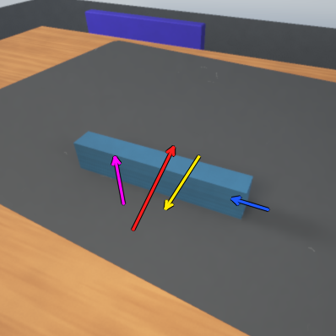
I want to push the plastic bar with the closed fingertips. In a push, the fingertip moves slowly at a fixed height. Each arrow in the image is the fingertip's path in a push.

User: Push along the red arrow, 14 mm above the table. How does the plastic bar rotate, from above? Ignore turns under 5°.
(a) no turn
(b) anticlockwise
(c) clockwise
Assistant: b
